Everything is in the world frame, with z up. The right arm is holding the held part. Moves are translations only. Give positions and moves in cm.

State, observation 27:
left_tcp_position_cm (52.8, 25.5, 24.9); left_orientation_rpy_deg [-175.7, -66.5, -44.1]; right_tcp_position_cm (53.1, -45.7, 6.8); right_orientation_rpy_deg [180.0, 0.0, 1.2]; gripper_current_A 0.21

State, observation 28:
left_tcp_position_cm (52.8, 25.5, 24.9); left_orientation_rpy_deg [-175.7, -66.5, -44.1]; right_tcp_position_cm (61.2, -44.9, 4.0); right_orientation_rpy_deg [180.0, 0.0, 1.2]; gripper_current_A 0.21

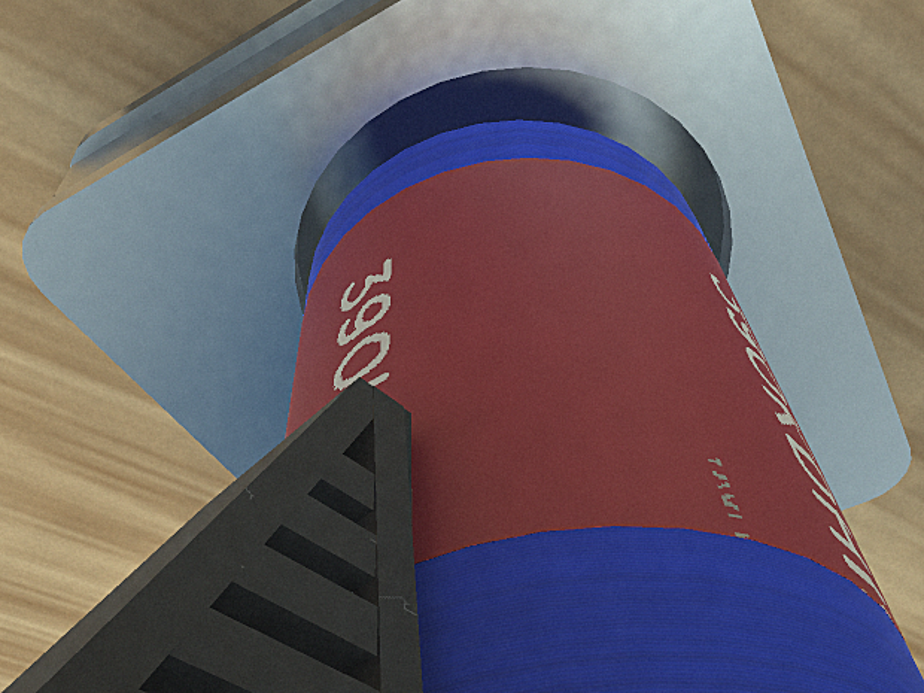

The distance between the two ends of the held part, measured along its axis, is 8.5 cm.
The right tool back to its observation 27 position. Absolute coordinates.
(53.1, -45.7, 6.8)

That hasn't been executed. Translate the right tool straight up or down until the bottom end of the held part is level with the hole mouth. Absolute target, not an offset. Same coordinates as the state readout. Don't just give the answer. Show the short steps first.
Now at (61.2, -44.9, 4.0)
Move by (0.0, 0.0, -0.3)
x: 61.2 + 0.0 = 61.2
y: -44.9 + 0.0 = -44.9
z: 4.0 - 0.3 = 3.7
Answer: (61.2, -44.9, 3.7)

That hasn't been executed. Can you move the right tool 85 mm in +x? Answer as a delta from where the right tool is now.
(8.5, 0.0, 0.0)
